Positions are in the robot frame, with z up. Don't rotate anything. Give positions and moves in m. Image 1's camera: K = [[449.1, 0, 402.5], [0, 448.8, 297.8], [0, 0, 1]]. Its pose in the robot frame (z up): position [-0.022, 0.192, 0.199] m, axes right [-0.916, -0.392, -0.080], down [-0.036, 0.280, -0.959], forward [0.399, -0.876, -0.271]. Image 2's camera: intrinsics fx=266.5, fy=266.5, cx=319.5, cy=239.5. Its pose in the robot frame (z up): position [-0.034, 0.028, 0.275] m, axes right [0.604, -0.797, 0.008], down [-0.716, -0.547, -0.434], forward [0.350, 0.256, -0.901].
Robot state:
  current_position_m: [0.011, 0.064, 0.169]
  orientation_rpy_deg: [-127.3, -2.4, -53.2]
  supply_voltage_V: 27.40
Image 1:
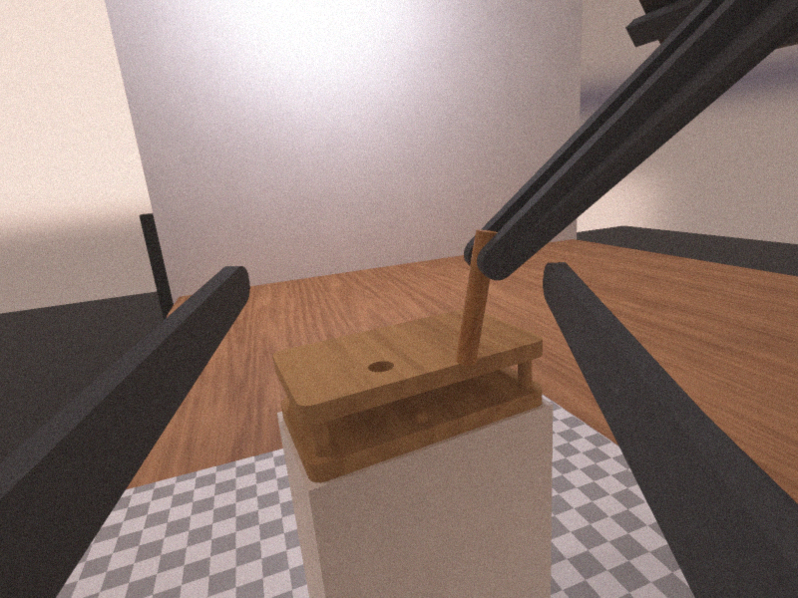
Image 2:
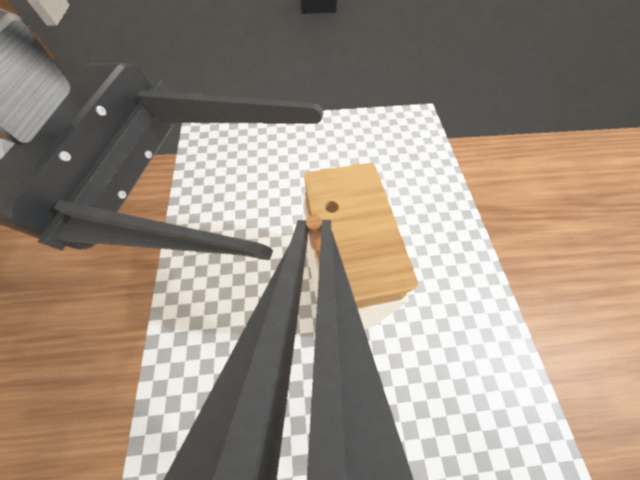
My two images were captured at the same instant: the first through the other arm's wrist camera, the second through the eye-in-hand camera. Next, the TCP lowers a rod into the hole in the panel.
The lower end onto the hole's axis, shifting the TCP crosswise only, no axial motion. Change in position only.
[0.026, 0.008, 0.000]
